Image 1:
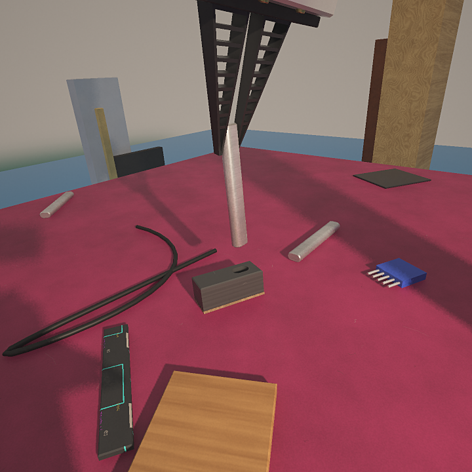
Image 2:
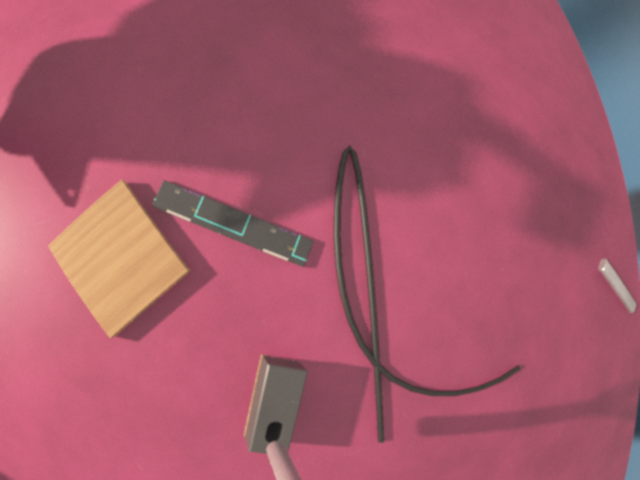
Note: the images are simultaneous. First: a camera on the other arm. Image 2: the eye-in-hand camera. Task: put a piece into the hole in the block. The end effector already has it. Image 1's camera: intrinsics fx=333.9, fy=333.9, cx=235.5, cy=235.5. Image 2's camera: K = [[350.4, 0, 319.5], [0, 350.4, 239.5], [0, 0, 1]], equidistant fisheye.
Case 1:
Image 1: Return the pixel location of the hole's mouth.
(240,269)
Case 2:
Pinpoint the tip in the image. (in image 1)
(239,244)
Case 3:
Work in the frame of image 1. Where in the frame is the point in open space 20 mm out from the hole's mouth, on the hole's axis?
(238,245)
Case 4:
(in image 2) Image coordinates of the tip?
(277,452)
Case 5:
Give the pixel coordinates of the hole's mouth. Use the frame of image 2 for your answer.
(274,432)
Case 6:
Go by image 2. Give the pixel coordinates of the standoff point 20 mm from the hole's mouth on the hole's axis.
(282,451)
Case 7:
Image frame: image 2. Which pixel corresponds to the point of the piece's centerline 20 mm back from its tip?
(286,475)
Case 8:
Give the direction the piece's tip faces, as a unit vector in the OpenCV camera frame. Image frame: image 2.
[-0.30, 0.10, 0.95]
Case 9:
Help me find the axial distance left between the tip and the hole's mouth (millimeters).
21.5 mm
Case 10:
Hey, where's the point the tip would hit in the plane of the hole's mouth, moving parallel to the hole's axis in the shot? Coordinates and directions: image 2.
(268,432)
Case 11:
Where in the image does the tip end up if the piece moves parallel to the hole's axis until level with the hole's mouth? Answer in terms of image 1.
(242,270)
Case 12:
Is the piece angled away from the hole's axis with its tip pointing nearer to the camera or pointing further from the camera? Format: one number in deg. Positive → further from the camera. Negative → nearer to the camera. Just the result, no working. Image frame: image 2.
+1
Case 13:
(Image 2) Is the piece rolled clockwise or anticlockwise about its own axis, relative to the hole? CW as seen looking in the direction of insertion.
Anticlockwise
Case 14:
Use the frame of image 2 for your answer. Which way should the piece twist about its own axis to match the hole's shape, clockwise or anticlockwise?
Clockwise
